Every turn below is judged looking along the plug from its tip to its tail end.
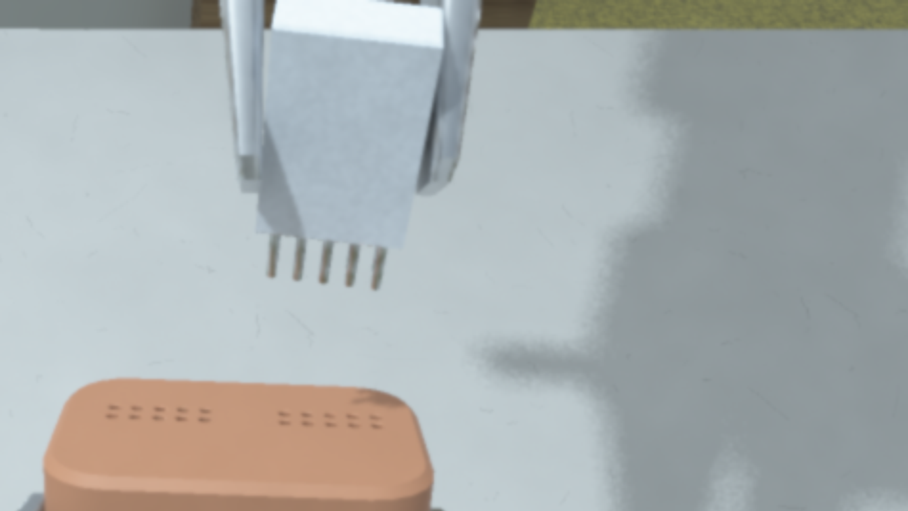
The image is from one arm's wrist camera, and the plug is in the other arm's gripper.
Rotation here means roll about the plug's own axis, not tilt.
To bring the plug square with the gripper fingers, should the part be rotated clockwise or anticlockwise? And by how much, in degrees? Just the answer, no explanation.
clockwise, 5.7°
